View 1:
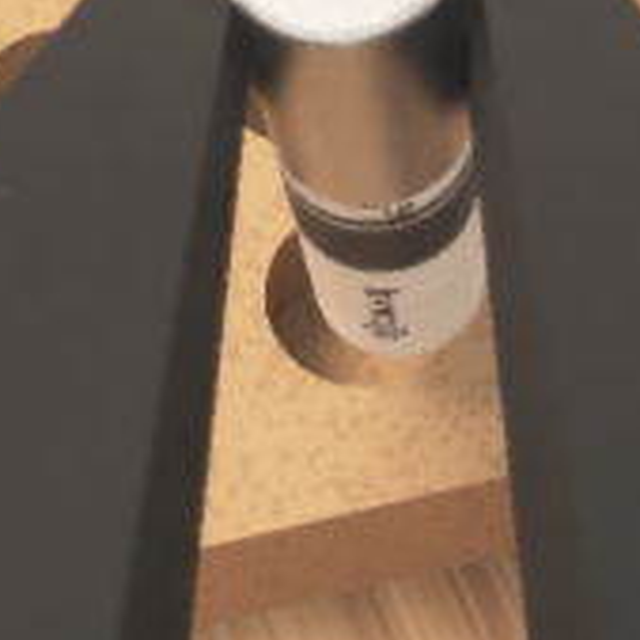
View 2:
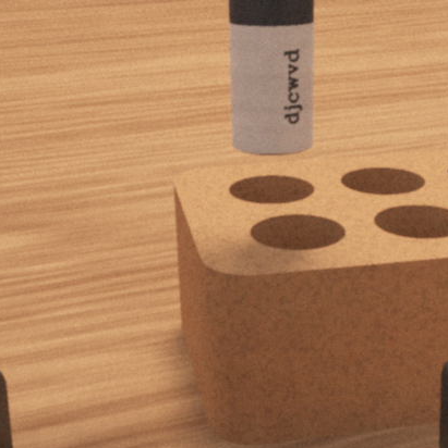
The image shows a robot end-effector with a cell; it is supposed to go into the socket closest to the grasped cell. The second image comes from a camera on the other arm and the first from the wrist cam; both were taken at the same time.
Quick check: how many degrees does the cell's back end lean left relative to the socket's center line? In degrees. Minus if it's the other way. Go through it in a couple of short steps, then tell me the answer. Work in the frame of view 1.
Leading end at [399, 276]
30 mm back along its center line: [362, 71]
If it were straight, that would be at [410, 68]
The difference has a component of 47.5 px left
At about 20.58 px/mm, that's 47.5 / 20.58 = 2.3 mm
Its back end leans asin(2.3 / 30) = 4° that way, so its leading end points right
So: 4
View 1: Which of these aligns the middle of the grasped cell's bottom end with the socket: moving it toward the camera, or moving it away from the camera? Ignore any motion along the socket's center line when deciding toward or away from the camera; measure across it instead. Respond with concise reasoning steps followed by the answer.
View 1: leading end at [399, 276], socket at [361, 293]
View 2: leading end at [272, 147], socket at [297, 231]
Let g be the gap along the axis, d the offset away from view 1's camera, and s the offset to the right in view 1
s ≈ 2.4 mm
In view 1 it looks 1.0 mm out along the axis: 0.33 g + 0.95 d - 0.02 s = 1.0
In view 2 it looks 10.9 mm out along the axis: 0.93 g - 0.01 d - 0.37 s = 10.9
Solving: g = 12.6 mm, d = -3.3 mm
So: away
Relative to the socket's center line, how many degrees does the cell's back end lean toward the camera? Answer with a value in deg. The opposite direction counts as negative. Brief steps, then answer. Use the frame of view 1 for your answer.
Leading end at [399, 276]
30 mm back along its center line: [362, 71]
If it were straight, that would be at [410, 68]
The difference has a component of 2.7 px toward the camera
At about 18.75 px/mm, that's 2.7 / 18.75 = 0.1 mm
Its back end leans asin(0.1 / 30) = 0° that way
So: 0
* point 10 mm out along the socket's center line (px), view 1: [361, 241]
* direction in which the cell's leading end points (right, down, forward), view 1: [0.06, 0.42, 0.91]
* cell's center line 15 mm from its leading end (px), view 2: [271, 27]
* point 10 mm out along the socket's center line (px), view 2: [298, 161]
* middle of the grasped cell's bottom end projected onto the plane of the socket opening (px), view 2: [273, 237]
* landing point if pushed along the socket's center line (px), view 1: [396, 340]
